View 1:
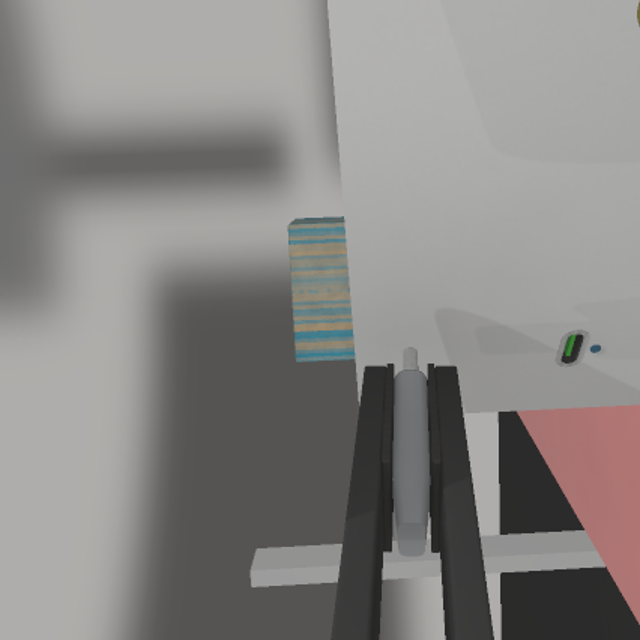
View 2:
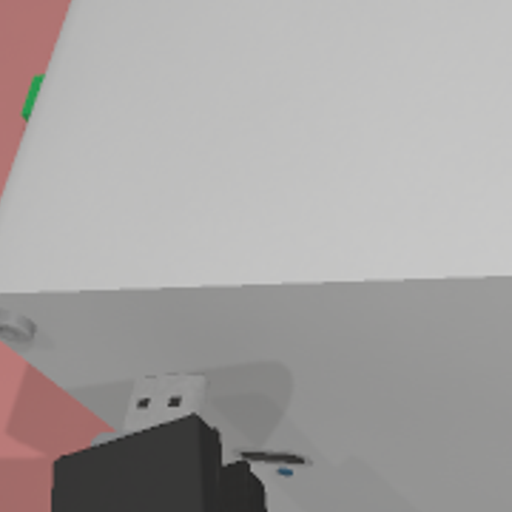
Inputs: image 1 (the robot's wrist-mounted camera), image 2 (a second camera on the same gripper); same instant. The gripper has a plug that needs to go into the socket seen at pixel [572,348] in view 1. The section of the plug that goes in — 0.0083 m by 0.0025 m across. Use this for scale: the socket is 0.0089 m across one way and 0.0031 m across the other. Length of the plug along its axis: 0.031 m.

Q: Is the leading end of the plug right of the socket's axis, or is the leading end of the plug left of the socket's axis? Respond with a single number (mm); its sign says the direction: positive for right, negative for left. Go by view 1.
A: -29.1

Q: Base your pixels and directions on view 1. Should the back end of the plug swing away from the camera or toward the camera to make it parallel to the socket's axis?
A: Away

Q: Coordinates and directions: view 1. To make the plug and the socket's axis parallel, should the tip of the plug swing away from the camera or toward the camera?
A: Toward

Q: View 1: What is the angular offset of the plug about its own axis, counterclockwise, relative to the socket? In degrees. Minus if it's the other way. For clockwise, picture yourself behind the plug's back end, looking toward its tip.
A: 1

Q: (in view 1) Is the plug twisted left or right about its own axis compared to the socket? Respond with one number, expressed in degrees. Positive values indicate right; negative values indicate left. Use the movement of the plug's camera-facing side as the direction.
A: -1

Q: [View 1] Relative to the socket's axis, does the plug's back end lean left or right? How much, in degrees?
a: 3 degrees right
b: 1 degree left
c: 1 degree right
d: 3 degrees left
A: d

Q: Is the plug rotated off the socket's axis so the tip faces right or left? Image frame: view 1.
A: Right

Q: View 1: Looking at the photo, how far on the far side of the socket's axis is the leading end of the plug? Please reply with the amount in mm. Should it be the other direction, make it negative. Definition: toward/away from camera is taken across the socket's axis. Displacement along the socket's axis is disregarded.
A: -11.3
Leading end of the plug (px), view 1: (410, 362)
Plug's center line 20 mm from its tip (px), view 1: (411, 465)
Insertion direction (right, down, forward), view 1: [-0.05, -0.66, 0.75]
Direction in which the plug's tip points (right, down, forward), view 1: [0.02, -0.60, 0.80]
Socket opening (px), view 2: (271, 457)
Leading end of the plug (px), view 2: (172, 379)
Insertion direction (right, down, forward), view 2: [0.25, -0.92, 0.28]
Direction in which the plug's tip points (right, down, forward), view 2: [0.22, -0.90, 0.38]
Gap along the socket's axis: 4.4 mm
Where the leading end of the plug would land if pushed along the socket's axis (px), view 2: (184, 340)
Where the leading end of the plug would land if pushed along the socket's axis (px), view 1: (408, 342)

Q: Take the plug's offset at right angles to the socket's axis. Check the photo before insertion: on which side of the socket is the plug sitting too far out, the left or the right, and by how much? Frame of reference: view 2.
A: The left, 12.8 mm

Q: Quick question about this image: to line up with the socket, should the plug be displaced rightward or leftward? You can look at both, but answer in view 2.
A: It should be displaced rightward.
